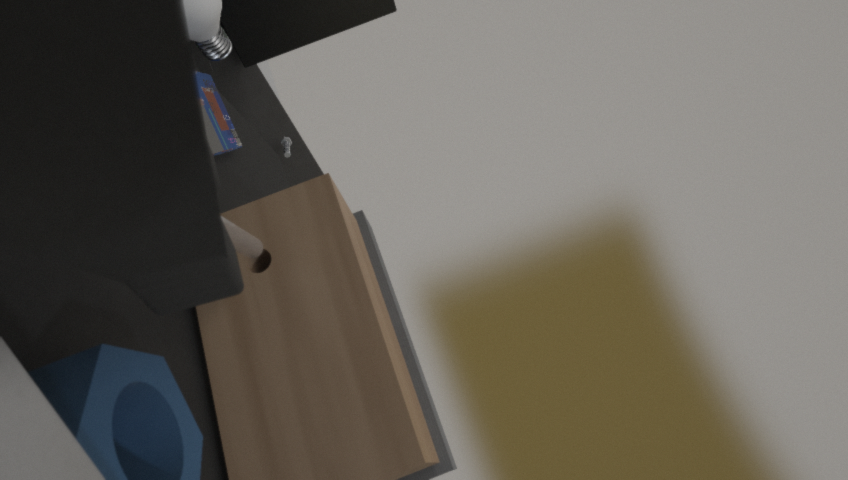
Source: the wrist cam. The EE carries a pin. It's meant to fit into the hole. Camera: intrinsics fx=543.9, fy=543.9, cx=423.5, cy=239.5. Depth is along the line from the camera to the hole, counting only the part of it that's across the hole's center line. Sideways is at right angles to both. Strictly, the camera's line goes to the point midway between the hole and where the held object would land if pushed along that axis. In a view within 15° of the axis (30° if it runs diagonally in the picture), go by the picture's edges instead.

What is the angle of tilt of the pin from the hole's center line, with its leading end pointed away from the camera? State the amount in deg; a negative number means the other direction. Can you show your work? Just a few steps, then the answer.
Leading end at (253, 248)
10 mm back along its center line: (240, 241)
If it were straight, that would be at (233, 231)
The difference has a component of 10.9 px nearer to the camera
At about 4.0 px/mm, that's 10.9 / 4.0 = 2.7 mm
Its back end leans asin(2.7 / 10) = 16° that way, so its leading end points further from the camera
Answer: 16

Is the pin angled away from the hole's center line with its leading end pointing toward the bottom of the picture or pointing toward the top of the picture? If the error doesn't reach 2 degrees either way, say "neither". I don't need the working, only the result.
up

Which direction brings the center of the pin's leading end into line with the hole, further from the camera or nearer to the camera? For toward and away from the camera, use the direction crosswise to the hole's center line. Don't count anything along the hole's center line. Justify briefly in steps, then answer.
Leading end at (253, 248), hole at (258, 260)
Gap along the axis ≈ 8.1 mm
Pushed straight in, it lands at (266, 260)
Its miss has a component of 5.4 px nearer to the camera
Scale that way ≈ 3.57 px/mm
Offset = 5.4 / 3.57 = 1.5 mm
Answer: further

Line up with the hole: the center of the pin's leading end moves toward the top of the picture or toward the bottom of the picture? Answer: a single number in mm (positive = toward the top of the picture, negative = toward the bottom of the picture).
-1.4

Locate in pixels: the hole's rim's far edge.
(250, 253)

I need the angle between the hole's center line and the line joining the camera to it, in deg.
31 degrees

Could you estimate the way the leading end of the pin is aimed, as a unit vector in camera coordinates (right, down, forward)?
[-0.05, 0.16, 0.99]
